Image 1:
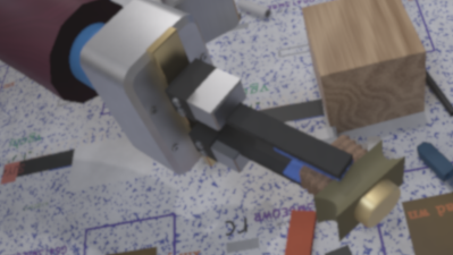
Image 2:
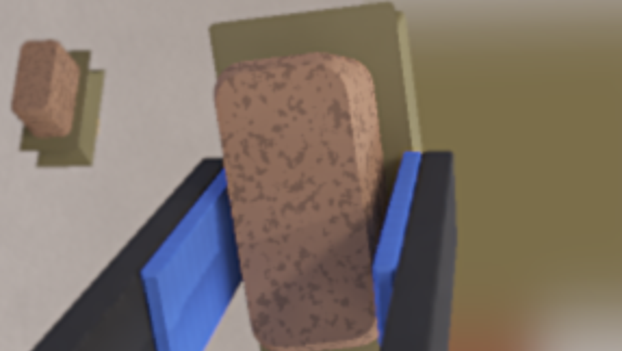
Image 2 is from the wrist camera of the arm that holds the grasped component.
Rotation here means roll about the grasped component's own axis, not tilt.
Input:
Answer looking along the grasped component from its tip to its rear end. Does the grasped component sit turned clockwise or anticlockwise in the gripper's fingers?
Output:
clockwise
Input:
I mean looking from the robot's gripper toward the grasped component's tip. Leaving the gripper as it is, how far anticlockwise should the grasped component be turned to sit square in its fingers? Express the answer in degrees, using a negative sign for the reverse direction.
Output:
-5
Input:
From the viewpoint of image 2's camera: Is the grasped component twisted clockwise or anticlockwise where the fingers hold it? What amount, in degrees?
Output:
anticlockwise, 5°
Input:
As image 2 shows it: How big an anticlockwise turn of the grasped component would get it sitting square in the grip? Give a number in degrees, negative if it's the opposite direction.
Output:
-5
